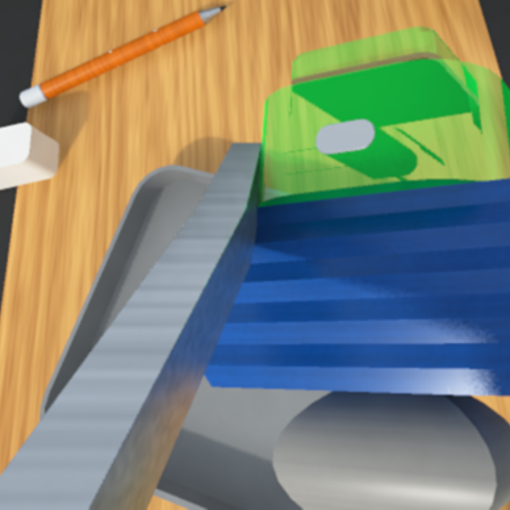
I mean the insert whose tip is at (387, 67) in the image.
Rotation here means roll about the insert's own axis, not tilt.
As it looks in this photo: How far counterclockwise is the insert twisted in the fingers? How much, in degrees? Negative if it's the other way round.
27.3
